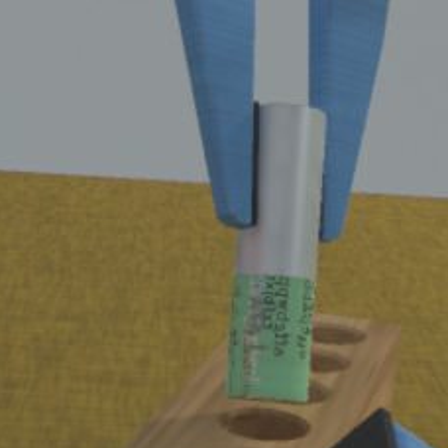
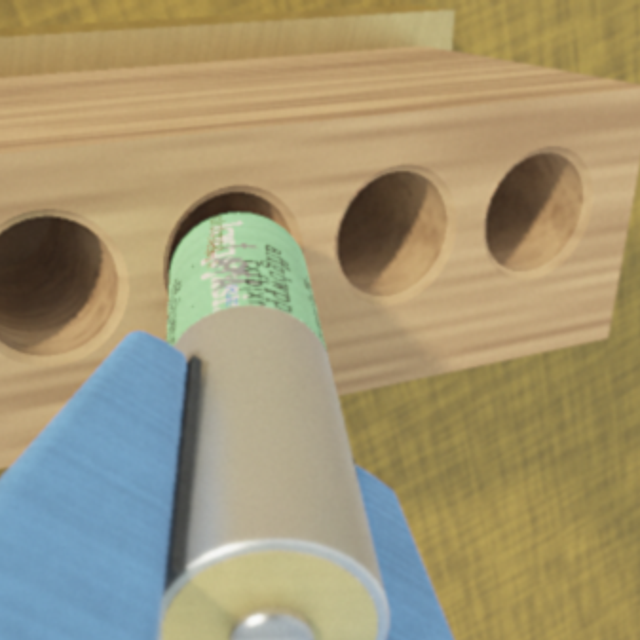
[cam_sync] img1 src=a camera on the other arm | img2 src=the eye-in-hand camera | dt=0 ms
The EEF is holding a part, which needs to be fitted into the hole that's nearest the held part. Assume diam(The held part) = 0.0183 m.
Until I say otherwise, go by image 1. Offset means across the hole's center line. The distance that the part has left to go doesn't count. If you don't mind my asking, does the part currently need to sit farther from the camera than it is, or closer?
closer

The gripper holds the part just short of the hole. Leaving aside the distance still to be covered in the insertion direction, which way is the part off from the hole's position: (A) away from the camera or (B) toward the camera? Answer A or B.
A

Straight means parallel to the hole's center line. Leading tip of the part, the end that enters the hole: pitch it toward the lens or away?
Away
